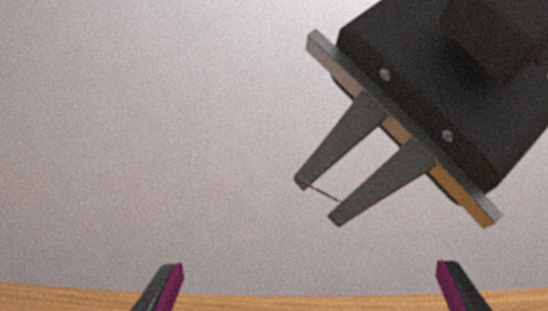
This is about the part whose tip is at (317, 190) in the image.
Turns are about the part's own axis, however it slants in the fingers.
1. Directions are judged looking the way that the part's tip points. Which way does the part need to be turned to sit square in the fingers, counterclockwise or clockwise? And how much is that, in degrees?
counterclockwise, 18 deg
